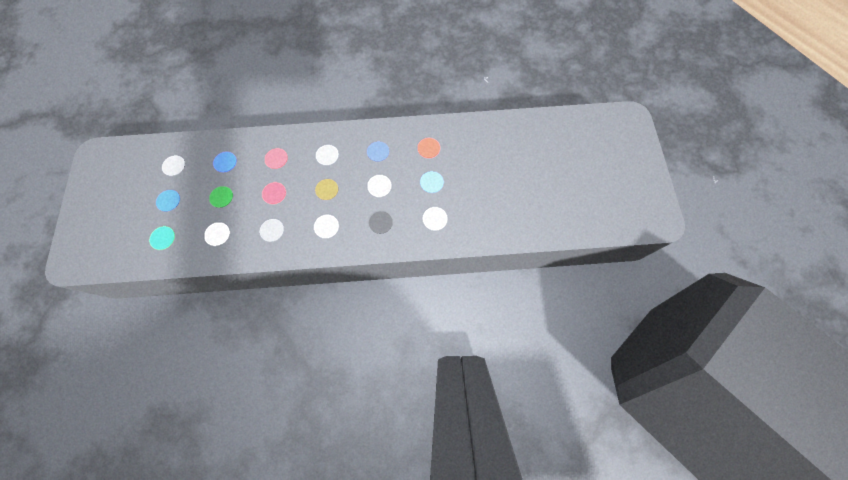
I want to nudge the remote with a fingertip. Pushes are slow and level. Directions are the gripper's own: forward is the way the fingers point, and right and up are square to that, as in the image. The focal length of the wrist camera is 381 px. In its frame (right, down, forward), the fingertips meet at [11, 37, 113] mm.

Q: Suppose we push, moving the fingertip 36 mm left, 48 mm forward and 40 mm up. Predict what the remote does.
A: It slides along with almost no turn.
